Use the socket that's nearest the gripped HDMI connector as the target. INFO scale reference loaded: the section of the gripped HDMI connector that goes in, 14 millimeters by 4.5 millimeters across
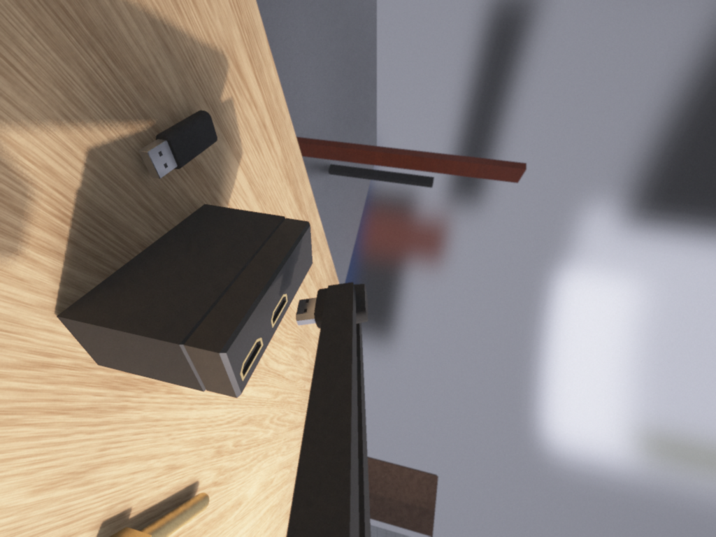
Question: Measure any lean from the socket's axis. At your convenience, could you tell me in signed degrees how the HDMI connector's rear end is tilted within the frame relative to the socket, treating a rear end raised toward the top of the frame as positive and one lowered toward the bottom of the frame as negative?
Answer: +18°

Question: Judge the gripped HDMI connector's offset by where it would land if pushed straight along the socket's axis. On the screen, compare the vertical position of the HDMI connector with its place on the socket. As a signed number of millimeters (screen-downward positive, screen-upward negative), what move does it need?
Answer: +0.7 mm
